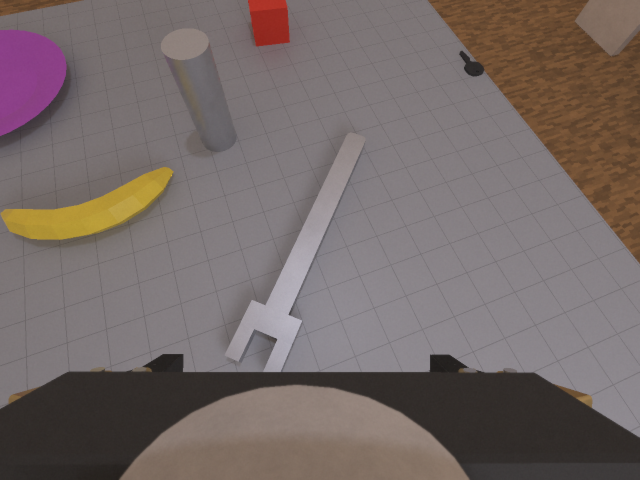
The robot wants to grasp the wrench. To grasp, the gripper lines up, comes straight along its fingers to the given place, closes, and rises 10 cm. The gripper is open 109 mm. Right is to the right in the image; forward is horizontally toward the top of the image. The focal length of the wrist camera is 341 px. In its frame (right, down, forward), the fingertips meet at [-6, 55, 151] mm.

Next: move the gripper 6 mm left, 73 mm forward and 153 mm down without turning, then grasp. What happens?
It swings in the fingers, since they grip too far from its center of mass.

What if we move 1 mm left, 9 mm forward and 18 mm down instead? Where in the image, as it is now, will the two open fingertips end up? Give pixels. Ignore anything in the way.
[197, 347] and [414, 348]

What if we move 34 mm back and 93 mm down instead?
[224, 432] and [392, 432]

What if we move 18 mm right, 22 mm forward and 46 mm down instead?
[247, 330] and [431, 331]

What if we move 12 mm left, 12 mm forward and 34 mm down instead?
[185, 346] and [385, 347]

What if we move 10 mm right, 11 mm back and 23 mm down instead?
[216, 393] and [438, 393]

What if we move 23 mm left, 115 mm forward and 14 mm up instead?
[166, 136] and [367, 138]
